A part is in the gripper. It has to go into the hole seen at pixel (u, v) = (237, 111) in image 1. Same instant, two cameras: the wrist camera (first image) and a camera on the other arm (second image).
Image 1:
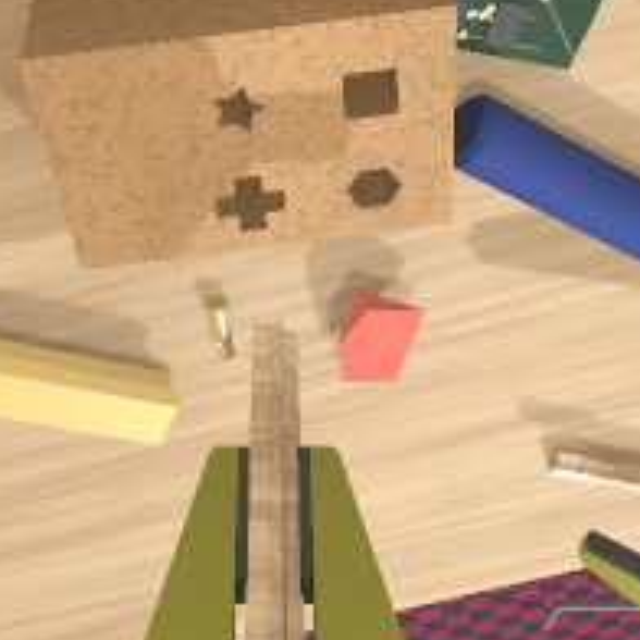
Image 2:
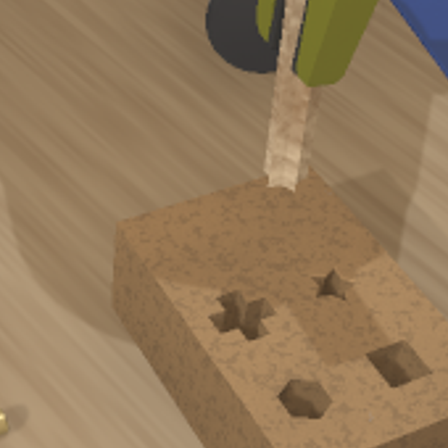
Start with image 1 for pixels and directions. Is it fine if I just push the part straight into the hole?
No. Tilt the part's tail end 5° to the right, pivoting on its tip. Twist it 5° anticlockwise, as seen from its tail end. Shift the part 2.2 mm to the left and 20.6 mm nearer to the camera. Then guide it straight in.

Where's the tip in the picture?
(272, 333)

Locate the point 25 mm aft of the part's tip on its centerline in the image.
(272, 457)

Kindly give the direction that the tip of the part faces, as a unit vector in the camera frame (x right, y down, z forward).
[0.00, -0.63, 0.77]

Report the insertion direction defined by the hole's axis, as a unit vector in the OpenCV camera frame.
[-0.08, -0.62, 0.78]

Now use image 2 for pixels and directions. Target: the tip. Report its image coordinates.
(284, 178)

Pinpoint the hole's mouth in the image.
(333, 284)

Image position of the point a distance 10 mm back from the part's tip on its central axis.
(291, 130)

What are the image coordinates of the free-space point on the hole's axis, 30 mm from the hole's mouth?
(364, 174)

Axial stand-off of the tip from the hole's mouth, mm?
37.2 mm

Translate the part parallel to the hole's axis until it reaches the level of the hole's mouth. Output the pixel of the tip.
(255, 317)

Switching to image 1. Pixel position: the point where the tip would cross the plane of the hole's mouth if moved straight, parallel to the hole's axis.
(257, 195)
